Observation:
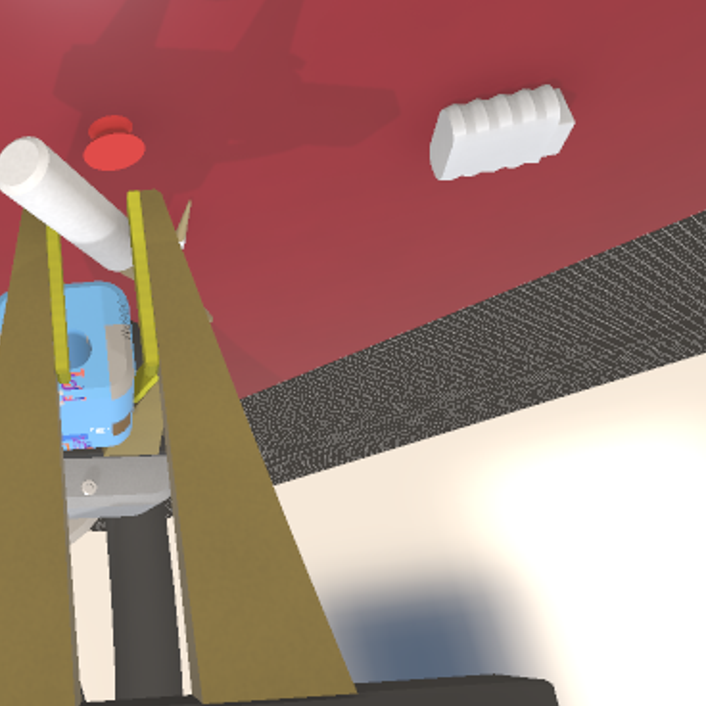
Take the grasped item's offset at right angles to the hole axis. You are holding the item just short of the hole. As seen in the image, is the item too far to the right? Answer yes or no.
Yes
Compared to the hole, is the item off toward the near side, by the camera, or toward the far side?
Toward the far side, 7.5 mm.
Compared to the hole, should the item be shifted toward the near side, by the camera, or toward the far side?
Toward the near side, 7.5 mm.
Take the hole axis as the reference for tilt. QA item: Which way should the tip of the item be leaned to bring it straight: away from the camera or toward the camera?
The tip should be leaned 5° toward the camera.
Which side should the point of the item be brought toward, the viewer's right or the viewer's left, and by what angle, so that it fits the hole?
The viewer's left, 25°
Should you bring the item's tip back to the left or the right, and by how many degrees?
The left, 25°
